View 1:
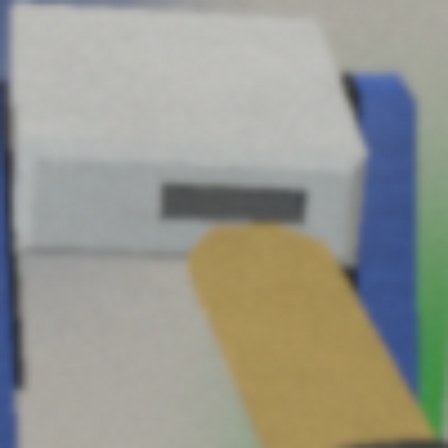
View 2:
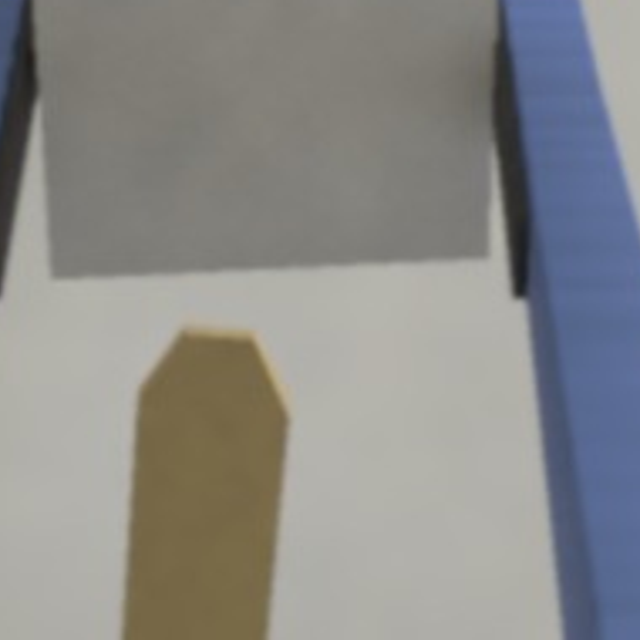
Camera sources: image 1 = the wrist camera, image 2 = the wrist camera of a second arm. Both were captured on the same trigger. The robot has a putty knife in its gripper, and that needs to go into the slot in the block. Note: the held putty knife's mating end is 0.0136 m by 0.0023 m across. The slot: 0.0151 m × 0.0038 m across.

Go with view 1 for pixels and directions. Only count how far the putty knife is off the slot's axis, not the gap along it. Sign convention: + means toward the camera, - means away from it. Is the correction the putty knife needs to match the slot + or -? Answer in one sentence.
The correction is -.
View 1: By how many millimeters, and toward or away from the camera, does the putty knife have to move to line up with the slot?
1.6 mm away from the camera.
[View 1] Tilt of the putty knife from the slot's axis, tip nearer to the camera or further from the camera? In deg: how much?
0°
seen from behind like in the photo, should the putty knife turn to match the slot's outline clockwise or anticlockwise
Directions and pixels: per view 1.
clockwise
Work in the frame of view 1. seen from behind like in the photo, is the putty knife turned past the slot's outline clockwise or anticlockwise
anticlockwise
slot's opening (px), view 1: (233, 205)
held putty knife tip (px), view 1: (243, 230)
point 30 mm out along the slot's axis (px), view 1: (260, 321)
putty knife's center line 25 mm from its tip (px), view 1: (290, 326)
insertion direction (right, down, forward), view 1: [-0.11, -0.56, 0.82]
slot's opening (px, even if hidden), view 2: (215, 237)
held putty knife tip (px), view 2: (219, 332)
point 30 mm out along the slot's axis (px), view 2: (223, 512)
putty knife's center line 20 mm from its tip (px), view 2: (205, 506)
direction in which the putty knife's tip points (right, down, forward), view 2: [0.08, -0.91, -0.41]
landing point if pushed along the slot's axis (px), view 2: (216, 225)
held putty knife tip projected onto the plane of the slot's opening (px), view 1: (233, 190)
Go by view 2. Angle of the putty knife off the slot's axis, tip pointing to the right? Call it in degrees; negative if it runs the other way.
5
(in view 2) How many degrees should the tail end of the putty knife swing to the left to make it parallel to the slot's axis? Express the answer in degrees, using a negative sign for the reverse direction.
-5
